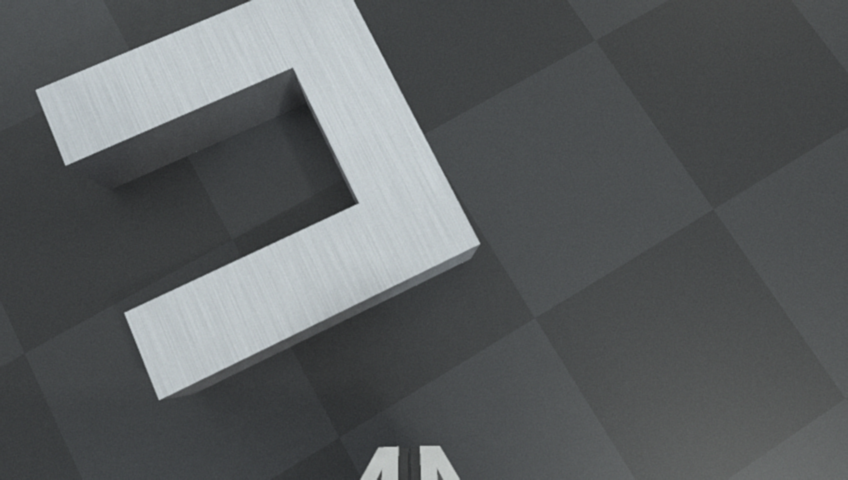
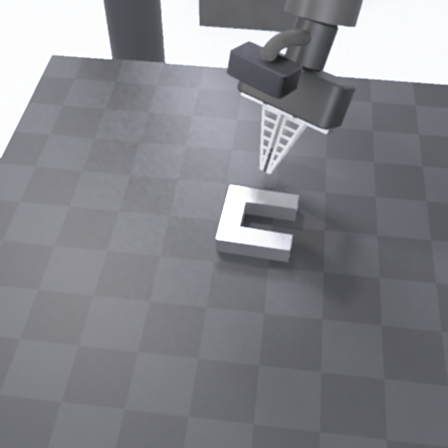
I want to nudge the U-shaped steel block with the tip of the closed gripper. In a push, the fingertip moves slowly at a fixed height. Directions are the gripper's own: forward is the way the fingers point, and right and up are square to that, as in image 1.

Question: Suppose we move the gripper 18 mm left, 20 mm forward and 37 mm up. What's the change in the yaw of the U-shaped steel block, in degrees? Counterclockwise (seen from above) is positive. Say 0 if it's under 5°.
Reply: 0
